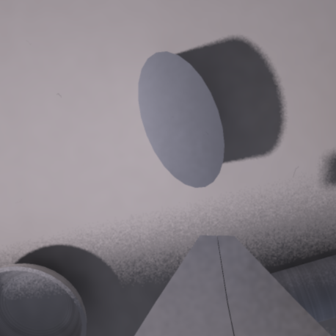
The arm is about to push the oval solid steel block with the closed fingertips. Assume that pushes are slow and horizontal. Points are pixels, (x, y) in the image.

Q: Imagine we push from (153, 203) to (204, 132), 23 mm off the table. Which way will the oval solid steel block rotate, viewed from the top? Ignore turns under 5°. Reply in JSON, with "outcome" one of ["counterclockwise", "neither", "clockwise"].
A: {"outcome": "counterclockwise"}
